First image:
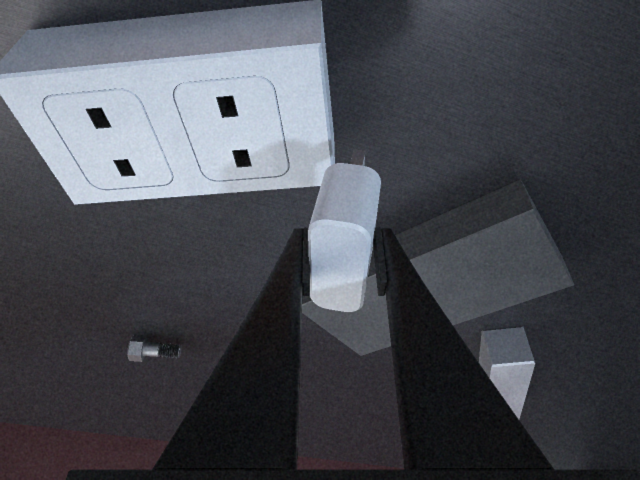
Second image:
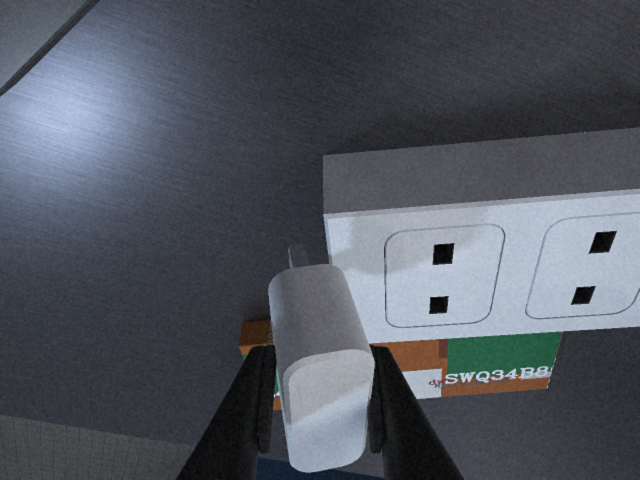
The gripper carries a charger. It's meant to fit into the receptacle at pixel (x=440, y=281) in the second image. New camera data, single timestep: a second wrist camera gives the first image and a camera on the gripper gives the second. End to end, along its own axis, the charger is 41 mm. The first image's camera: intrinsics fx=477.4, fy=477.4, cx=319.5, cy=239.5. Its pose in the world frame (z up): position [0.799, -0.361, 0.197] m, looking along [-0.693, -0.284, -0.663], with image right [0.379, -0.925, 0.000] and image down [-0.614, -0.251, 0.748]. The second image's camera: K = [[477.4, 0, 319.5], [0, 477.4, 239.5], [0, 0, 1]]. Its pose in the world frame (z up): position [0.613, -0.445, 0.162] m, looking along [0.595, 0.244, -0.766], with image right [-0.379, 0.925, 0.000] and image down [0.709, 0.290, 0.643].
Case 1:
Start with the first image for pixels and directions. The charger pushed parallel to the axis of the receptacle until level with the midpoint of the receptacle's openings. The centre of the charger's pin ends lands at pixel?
(355, 158)
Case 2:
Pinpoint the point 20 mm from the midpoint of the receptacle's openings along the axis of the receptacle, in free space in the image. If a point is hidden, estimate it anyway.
(227, 171)
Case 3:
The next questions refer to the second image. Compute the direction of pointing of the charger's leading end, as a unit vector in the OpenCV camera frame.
[-0.20, -0.62, 0.76]
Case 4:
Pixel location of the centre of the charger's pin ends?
(297, 284)
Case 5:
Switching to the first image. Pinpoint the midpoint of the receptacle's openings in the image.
(235, 133)
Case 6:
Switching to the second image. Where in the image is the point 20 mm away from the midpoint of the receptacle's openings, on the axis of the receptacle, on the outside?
(455, 332)
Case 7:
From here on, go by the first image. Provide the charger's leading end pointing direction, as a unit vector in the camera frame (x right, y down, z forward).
[0.20, -0.74, 0.64]
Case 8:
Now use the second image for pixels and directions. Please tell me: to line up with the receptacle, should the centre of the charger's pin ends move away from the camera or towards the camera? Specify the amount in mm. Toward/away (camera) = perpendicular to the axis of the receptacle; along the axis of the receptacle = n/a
Away, 17.6 mm
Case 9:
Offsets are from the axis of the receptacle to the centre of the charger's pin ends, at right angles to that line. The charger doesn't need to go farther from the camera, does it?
Yes, it does.
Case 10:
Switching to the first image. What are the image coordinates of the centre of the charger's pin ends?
(357, 180)
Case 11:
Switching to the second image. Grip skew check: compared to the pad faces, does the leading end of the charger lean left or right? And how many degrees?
Left, 11°
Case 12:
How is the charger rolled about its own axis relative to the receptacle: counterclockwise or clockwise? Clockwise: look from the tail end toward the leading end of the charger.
Clockwise
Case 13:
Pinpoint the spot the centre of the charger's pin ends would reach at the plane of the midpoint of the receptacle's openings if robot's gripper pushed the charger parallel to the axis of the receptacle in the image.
(299, 253)
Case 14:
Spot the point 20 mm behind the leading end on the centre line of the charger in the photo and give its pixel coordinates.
(310, 341)
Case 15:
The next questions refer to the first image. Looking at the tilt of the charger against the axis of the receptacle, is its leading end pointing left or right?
Right
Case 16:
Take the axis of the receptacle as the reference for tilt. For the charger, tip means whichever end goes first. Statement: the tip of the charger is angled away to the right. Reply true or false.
true
